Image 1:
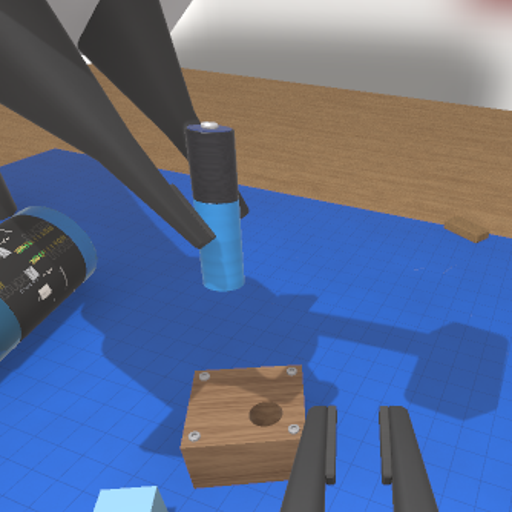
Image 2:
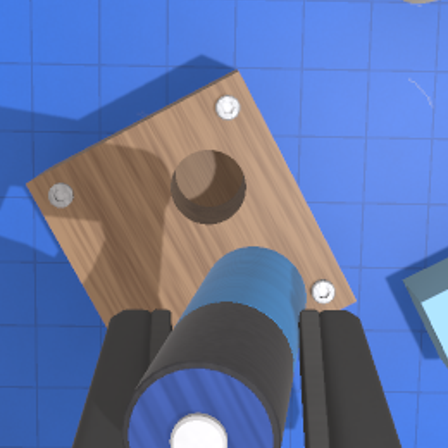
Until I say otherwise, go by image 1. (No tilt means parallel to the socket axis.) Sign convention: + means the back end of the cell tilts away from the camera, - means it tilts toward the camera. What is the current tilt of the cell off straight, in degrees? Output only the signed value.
+7
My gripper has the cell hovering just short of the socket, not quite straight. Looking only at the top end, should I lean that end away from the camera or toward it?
Toward the camera.
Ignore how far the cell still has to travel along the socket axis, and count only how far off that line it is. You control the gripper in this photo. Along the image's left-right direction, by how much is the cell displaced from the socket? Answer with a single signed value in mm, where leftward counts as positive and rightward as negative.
+8.4 mm
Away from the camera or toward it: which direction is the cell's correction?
Away from the camera.
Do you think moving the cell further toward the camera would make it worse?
Yes
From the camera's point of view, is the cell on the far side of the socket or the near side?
The near side
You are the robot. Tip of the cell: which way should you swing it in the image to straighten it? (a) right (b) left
a
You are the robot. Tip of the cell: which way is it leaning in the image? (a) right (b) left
b
